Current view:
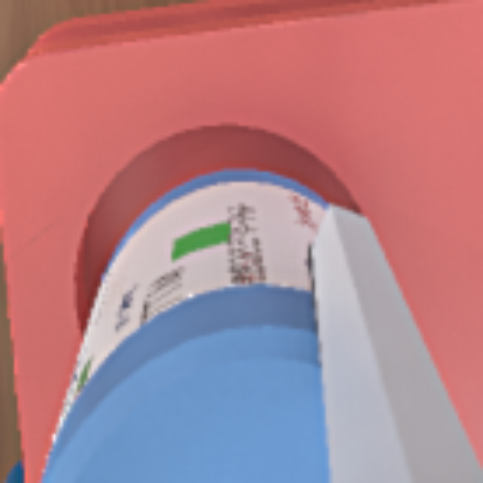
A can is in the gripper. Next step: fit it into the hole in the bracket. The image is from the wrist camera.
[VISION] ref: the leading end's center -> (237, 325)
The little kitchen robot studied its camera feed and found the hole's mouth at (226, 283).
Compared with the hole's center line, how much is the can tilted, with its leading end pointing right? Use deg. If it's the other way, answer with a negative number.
-4
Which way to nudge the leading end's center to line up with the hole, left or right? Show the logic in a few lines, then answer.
Leading end at (237, 325), hole at (226, 283)
Gap along the axis ≈ 11.4 mm
Pushed straight in, it lands at (241, 284)
Its miss has a component of 15.8 px right
Scale that way ≈ 5.82 px/mm
Offset = 15.8 / 5.82 = 2.7 mm
Answer: Left
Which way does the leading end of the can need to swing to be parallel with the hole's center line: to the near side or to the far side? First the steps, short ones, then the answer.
Leading end at (237, 325)
30 mm back along its center line: (244, 418)
If it were straight, that would be at (223, 468)
The difference has a component of 49.5 px to the near side
At about 8.33 px/mm, that's 49.5 / 8.33 = 5.9 mm
Its tail end leans asin(5.9 / 30) = 11° that way, so its leading end points to the far side
Answer: Near side
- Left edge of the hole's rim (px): (75, 263)
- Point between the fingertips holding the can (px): (242, 465)
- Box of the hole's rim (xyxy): [74, 124, 378, 448]
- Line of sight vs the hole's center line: 28 degrees
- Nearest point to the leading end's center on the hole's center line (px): (220, 324)
